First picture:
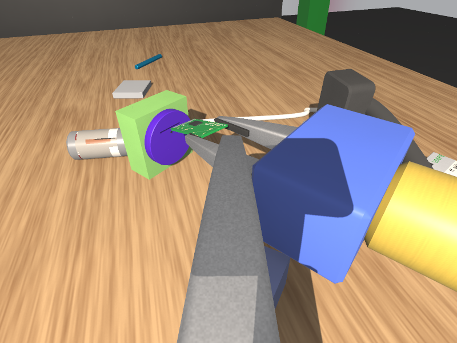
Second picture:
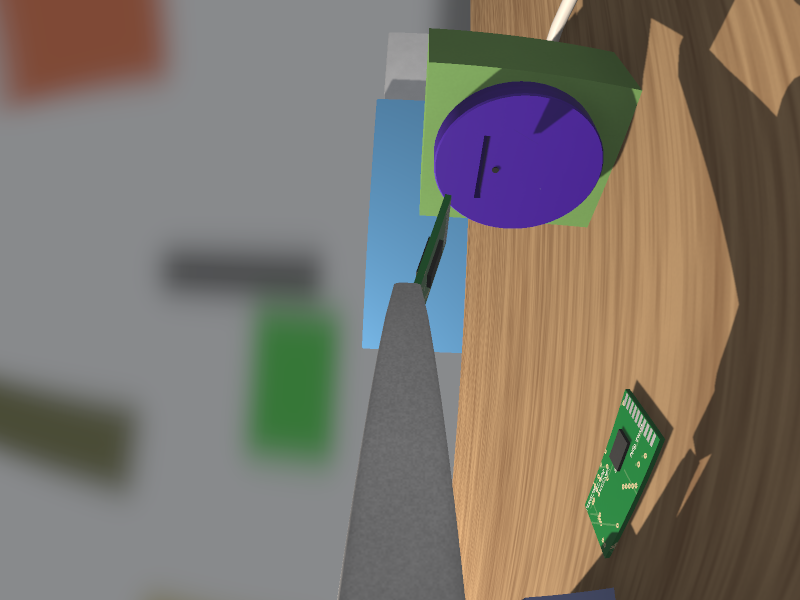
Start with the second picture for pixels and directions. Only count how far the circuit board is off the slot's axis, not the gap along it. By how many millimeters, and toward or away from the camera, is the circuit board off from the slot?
0.8 mm away from the camera.
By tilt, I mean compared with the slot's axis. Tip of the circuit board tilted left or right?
Right
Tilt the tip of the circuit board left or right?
Left
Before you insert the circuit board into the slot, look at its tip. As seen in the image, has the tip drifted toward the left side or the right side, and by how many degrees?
The right side, 17 degrees
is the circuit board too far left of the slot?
yes
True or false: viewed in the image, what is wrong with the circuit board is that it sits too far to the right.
False
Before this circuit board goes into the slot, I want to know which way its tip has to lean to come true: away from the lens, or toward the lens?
Away from the lens
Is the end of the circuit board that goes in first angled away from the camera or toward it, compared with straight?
toward
